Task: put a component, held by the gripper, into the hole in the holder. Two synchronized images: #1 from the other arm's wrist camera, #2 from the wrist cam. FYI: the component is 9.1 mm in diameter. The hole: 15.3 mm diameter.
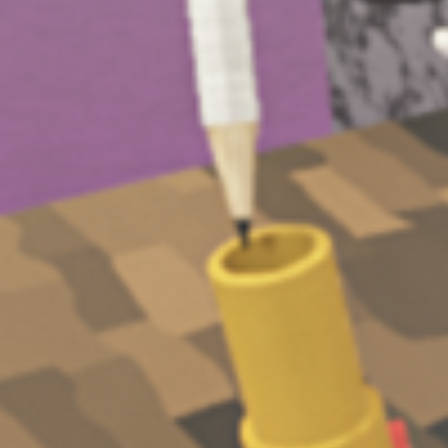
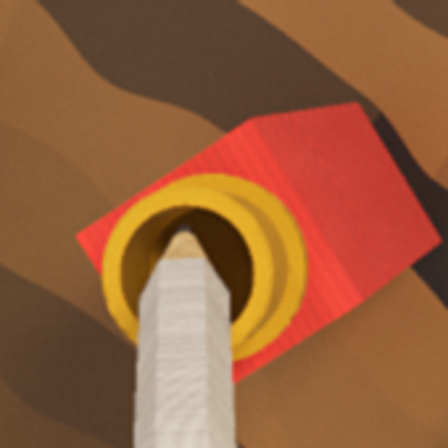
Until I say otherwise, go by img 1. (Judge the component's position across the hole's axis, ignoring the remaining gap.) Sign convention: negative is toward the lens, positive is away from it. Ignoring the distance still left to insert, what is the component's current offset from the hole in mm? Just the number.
-4
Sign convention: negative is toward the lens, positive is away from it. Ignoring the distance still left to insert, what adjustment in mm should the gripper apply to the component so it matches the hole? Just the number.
4
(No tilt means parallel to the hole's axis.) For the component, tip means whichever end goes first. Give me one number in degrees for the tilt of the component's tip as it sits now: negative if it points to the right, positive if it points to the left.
+8°
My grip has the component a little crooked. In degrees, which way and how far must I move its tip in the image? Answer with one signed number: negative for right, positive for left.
-8°
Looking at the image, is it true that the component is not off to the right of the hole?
Yes
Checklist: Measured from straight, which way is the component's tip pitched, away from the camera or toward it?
The tip is pitched 20° toward the camera.
